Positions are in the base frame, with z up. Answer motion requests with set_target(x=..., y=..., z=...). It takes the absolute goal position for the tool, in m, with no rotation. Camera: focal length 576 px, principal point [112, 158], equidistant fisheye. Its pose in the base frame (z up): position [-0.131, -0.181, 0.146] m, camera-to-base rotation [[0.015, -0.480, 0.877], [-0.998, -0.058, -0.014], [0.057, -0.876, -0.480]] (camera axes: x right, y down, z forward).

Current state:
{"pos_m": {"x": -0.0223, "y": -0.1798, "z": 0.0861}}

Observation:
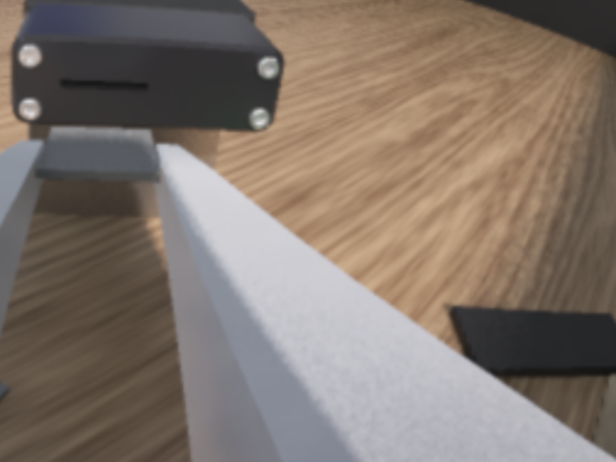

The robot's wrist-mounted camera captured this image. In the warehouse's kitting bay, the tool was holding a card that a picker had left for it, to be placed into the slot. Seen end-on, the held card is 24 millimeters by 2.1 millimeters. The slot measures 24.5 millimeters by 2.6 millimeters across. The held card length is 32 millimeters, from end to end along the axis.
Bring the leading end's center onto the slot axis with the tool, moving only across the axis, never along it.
set_target(x=-0.0223, y=-0.1807, z=0.0905)
